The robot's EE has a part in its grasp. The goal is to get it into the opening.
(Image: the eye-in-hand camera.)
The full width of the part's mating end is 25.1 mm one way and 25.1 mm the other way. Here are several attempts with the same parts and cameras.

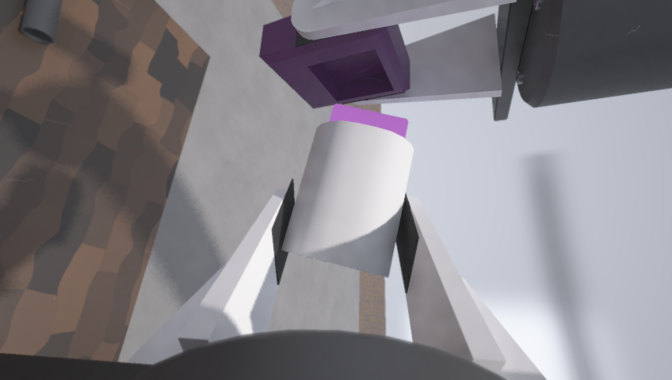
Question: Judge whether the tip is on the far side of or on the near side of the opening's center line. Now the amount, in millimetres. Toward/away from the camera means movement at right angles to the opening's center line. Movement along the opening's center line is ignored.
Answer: near side, 0.1 mm
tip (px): (367, 127)
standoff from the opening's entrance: 20.2 mm

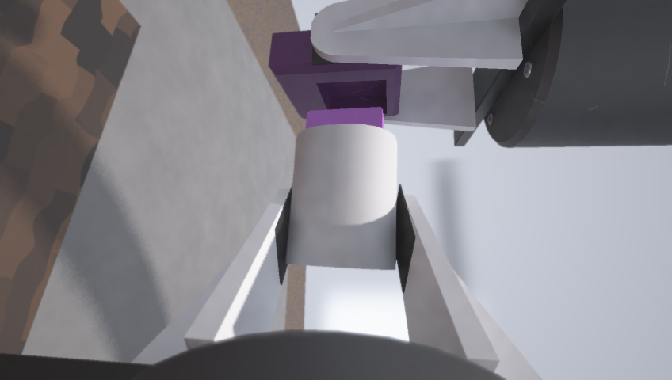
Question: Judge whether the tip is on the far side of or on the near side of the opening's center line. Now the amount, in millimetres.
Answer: near side, 8.6 mm
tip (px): (349, 124)
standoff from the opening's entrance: 15.2 mm
